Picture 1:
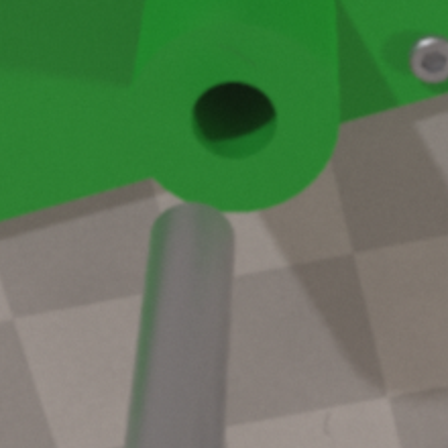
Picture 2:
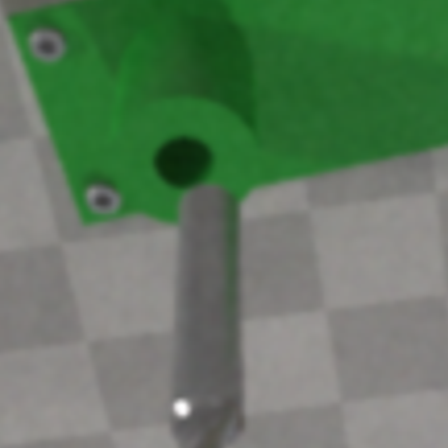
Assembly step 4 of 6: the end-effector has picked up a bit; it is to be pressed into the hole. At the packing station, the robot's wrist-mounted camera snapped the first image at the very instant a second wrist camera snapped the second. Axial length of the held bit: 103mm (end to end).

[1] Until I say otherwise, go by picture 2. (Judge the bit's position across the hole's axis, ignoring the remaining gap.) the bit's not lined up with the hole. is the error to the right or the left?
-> to the right
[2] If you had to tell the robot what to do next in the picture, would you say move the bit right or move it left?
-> I'd say move it left.
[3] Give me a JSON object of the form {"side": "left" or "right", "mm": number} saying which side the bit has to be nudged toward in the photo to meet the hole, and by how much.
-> {"side": "left", "mm": 3.8}
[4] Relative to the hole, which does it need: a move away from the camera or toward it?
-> away
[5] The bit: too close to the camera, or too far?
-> Too close
